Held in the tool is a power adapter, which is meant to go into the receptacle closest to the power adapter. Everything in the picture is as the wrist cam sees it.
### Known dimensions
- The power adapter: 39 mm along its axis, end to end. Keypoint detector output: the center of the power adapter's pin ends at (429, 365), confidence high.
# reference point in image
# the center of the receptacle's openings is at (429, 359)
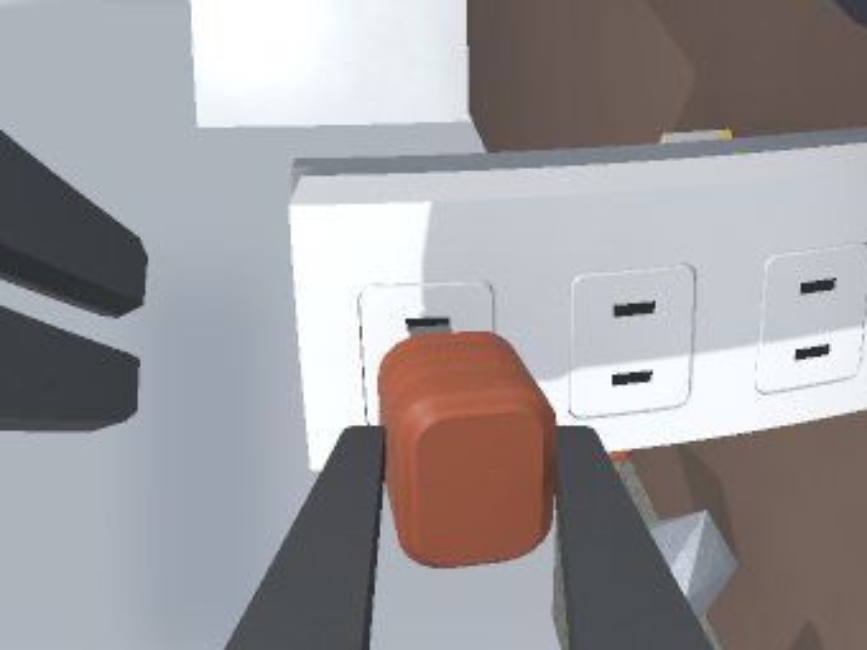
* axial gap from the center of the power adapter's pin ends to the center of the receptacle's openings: 2 mm
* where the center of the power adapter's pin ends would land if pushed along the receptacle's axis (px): (428, 360)
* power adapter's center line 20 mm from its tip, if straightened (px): (436, 425)
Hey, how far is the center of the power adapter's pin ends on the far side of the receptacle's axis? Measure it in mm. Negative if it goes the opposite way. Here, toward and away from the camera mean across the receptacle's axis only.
0
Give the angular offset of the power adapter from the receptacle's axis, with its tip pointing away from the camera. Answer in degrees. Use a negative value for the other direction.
0
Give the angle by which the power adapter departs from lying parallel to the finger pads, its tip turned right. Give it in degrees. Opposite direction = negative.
-11
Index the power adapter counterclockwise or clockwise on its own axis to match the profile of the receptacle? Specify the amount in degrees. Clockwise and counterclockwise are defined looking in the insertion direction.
1° counterclockwise
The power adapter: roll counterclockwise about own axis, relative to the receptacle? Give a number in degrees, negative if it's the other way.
-1
